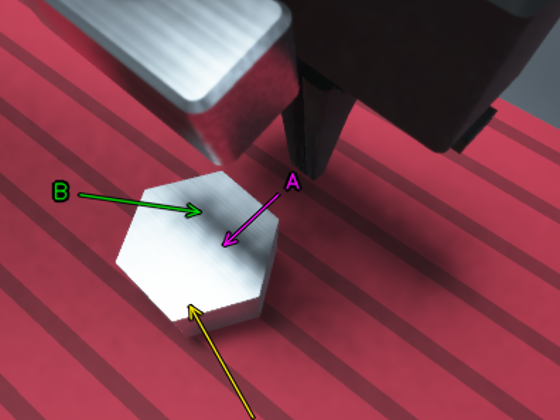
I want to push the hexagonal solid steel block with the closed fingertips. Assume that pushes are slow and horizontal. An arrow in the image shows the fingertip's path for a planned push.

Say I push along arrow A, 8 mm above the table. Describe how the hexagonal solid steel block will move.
It slides along with almost no turn.
